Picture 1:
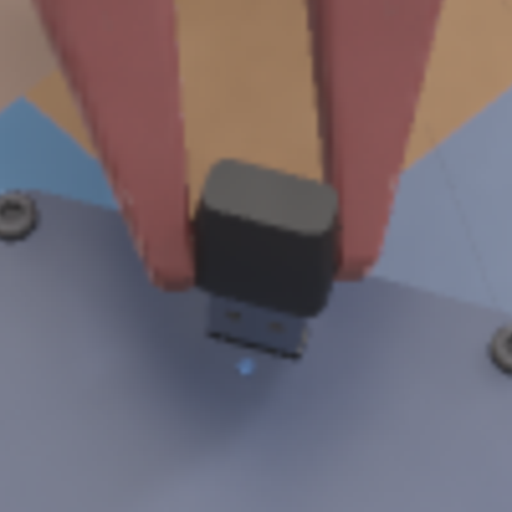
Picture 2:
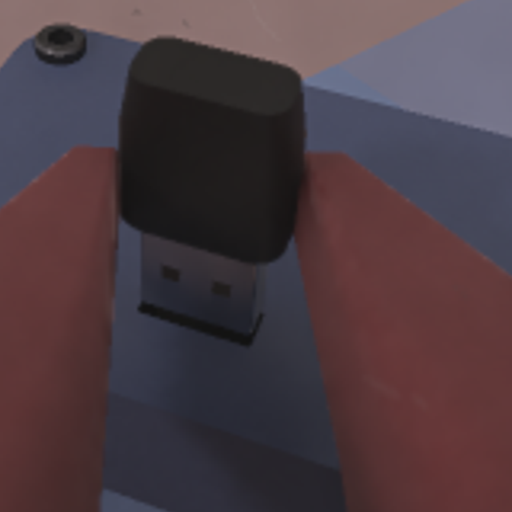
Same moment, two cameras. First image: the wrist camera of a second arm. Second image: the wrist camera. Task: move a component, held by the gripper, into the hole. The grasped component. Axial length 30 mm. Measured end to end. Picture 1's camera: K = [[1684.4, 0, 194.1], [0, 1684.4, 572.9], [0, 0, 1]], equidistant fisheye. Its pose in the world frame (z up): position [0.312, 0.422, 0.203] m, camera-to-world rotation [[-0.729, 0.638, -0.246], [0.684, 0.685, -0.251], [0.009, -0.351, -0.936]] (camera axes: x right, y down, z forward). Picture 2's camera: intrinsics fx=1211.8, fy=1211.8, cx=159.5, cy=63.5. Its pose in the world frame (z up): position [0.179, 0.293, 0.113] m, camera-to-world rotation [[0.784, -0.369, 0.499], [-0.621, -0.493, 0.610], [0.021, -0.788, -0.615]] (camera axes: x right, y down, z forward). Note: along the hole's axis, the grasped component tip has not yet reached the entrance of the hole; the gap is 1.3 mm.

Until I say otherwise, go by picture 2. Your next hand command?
It's lined up and straight, so guide it straight in.
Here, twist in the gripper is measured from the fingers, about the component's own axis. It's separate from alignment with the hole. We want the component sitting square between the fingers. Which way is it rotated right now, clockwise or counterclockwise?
Right now it's rotated clockwise, by 21°.
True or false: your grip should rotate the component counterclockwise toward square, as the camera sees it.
True
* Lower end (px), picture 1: (257, 328)
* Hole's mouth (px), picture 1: (257, 333)
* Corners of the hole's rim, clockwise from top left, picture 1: (216, 304), (310, 329), (300, 362), (205, 336)
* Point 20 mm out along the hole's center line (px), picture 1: (265, 250)
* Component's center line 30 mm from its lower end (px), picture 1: (269, 196)
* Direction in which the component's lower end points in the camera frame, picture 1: [-0.01, 0.36, 0.93]
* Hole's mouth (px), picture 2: (200, 312)
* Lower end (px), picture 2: (201, 303)
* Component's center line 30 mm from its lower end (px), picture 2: (215, 74)
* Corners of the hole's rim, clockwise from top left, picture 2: (153, 278), (264, 313), (250, 348), (135, 311)
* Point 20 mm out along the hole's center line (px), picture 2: (209, 169)
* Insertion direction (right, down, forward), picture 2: [-0.02, 0.79, 0.62]
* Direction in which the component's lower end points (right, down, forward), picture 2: [-0.02, 0.78, 0.62]
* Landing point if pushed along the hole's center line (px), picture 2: (200, 311)
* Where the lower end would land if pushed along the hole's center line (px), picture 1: (257, 333)
